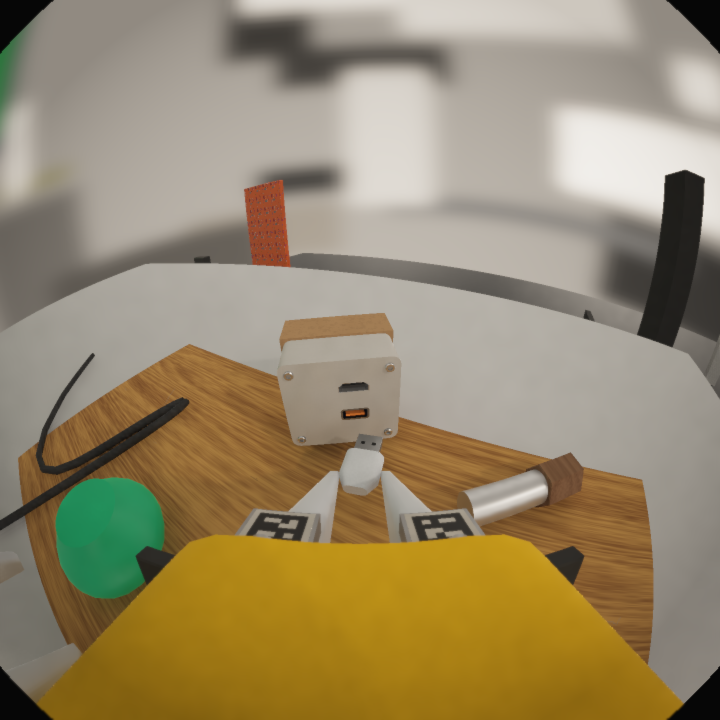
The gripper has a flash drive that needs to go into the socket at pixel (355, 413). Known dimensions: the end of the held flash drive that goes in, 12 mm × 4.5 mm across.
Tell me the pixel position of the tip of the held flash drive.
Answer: (370, 438)
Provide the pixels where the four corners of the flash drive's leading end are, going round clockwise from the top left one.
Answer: (358, 433), (383, 436), (382, 442), (359, 439)
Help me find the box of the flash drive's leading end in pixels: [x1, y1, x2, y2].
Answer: [358, 433, 383, 442]
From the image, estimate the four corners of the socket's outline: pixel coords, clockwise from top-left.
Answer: (342, 411), (367, 408), (367, 416), (343, 418)
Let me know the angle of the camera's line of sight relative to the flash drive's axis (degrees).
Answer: 47°
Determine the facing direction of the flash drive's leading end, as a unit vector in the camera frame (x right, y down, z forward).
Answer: [0.24, -0.50, 0.83]
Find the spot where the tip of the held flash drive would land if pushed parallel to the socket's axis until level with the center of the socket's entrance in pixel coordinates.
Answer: (367, 420)
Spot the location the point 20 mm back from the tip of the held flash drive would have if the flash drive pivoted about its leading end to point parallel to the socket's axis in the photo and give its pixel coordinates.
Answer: (376, 469)
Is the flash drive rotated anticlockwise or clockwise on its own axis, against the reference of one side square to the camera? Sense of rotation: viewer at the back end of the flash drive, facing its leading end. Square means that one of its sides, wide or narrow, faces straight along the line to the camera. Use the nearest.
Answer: Anticlockwise
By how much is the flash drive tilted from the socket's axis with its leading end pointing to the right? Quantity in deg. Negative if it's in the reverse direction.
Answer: 20
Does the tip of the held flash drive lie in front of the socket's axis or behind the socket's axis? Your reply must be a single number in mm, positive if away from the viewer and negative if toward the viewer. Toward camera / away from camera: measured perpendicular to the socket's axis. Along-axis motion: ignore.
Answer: 6.2
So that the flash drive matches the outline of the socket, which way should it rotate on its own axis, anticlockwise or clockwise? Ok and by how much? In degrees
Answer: 0°
